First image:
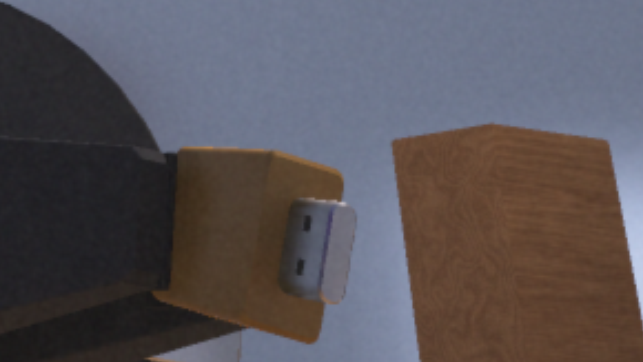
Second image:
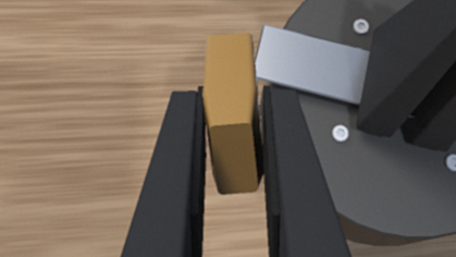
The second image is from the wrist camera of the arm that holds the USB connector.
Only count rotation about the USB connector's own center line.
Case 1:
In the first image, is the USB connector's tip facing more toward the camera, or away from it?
Toward

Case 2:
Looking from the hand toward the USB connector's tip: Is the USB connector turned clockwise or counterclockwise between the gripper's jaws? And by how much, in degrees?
Counterclockwise, 5 degrees

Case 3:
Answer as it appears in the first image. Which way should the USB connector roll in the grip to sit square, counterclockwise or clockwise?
Counterclockwise
